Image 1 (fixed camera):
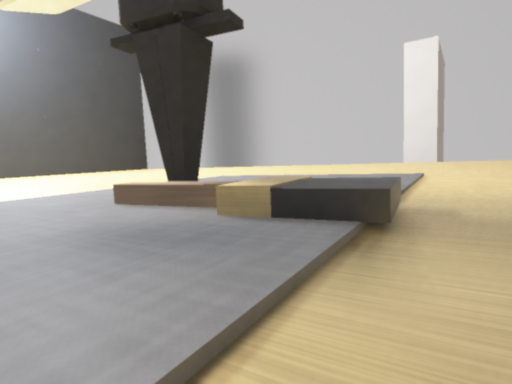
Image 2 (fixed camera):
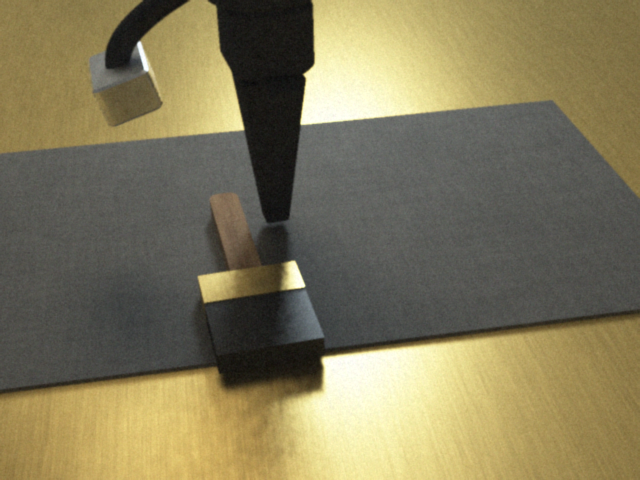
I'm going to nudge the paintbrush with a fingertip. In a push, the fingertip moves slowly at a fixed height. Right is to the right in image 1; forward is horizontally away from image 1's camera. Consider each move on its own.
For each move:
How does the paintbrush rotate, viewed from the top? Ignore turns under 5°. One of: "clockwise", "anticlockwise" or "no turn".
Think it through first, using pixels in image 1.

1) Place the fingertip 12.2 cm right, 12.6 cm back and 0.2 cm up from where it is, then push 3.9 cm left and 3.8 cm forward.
Center of mass: [259, 193]
Path: [503, 209] to [340, 199]
Looking along the push, its line passes 0.1 cm right of the center of mass.
That leaves almost no lever to turn it.
Answer: no turn

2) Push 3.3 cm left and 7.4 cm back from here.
Center of mass: [259, 193]
Path: [184, 190] to [77, 210]
Looking along the push, its line passes 7.0 cm right of the center of mass.
Pushing on the right turns it counterclockwise.
Answer: anticlockwise

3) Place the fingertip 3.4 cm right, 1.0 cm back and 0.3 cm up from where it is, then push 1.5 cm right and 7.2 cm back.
Center of mass: [259, 193]
Path: [233, 186] to [256, 198]
Looking along the push, its line passes 0.7 cm right of the center of mass.
Pushing on the right turns it counterclockwise.
Answer: anticlockwise

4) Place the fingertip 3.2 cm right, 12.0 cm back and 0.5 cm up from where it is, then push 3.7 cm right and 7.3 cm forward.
Center of mass: [259, 193]
Path: [203, 210] to [293, 185]
Looking along the push, its line passes 1.2 cm right of the center of mass.
Pushing on the right turns it counterclockwise.
Answer: anticlockwise

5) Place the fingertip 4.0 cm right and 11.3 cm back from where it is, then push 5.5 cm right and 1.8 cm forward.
Center of mass: [259, 193]
Path: [229, 218] to [373, 204]
Looking along the push, its line passes 4.9 cm right of the center of mass.
Pushing on the right turns it counterclockwise.
Answer: anticlockwise

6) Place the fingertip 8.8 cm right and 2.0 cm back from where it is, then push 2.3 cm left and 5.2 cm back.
Center of mass: [259, 193]
Path: [320, 188] to [292, 200]
Looking along the push, its line passes 1.9 cm left of the center of mass.
Pushing on the left turns it clockwise.
Answer: clockwise
